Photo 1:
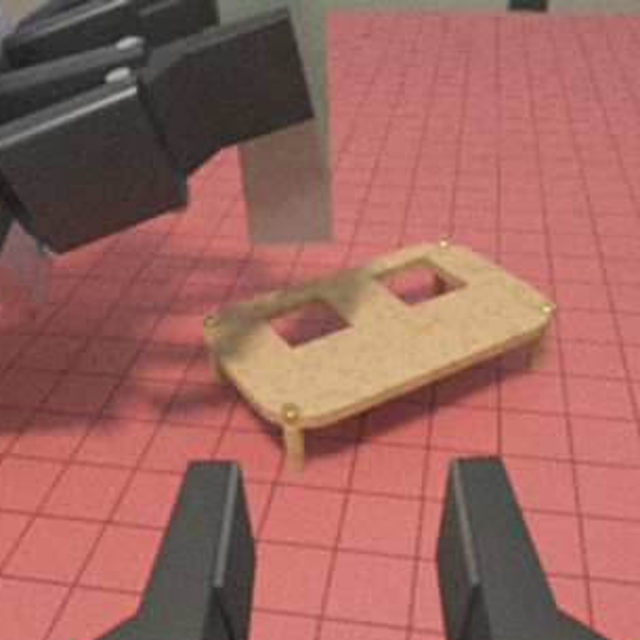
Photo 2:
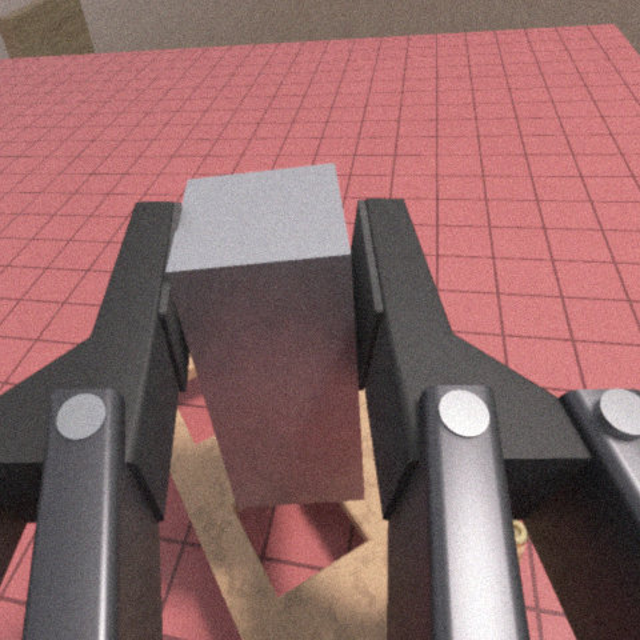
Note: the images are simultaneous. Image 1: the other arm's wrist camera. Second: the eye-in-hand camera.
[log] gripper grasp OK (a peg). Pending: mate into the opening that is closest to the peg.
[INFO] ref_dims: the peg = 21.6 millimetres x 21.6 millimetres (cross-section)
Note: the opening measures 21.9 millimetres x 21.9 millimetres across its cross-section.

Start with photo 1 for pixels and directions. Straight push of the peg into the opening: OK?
Not yet. Turn the peg 28° anticlockwise, as seen from its tail end. Shift the peg 2 mm to the right and 3 mm away from the viewer. Then slide it straight in.
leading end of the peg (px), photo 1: (291, 225)
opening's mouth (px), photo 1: (306, 319)
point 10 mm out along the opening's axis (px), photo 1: (304, 289)
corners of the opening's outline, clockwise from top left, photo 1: (258, 314), (318, 293), (355, 325), (292, 347)
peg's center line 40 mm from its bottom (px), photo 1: (277, 49)
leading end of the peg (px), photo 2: (298, 447)
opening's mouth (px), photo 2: (297, 521)
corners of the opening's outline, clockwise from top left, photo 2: (232, 505), (314, 459), (368, 538), (277, 596)
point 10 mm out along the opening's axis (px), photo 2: (293, 496)
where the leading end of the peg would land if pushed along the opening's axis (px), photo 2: (311, 531)
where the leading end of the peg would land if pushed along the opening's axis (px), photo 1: (298, 325)

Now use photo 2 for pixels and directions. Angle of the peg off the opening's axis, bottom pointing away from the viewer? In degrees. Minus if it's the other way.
0

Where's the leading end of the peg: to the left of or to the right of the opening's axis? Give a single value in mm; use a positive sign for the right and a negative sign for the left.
+3

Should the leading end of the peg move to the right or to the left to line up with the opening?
left
